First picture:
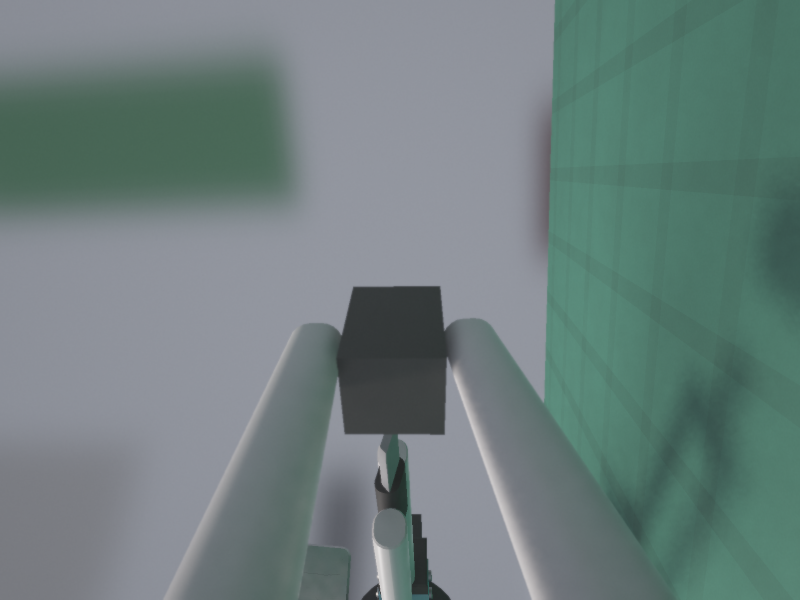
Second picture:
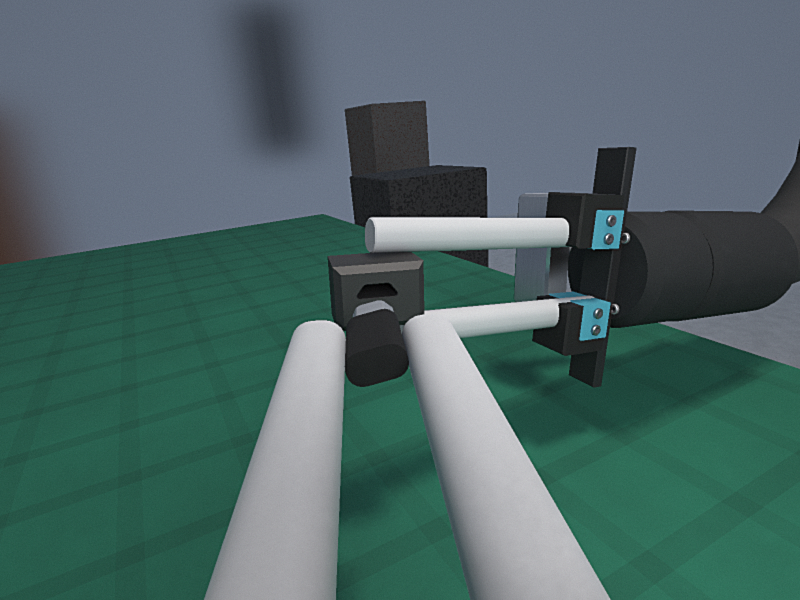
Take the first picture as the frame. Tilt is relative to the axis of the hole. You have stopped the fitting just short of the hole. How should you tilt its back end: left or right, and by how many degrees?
Left, 1.6°

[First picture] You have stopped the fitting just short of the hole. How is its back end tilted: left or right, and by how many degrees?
Right, 1.6°

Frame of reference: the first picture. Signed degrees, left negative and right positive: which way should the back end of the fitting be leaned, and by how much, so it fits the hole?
-1.6°

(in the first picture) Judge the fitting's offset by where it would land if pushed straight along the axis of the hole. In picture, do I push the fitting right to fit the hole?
Yes

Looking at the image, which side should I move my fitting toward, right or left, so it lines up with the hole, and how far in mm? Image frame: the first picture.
Right, 0.9 mm

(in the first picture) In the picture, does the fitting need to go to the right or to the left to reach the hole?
It needs to go to the right.

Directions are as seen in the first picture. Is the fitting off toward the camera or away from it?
away

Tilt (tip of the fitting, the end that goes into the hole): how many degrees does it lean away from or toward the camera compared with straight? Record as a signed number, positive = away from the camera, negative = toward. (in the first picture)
-7.4°

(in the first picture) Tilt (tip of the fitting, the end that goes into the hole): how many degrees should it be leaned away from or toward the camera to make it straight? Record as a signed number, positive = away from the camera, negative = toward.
7.4°
